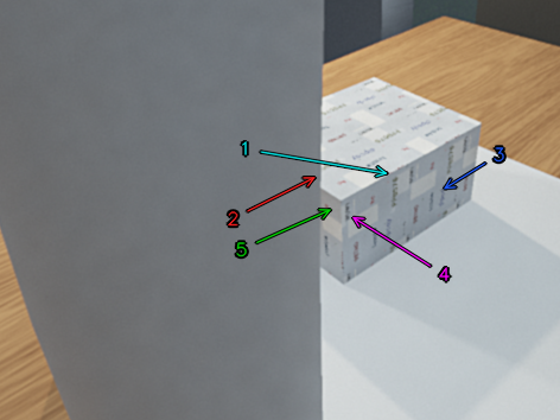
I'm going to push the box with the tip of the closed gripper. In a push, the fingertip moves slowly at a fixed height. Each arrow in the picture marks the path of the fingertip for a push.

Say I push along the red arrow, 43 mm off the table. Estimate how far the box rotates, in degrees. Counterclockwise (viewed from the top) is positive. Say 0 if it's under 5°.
0
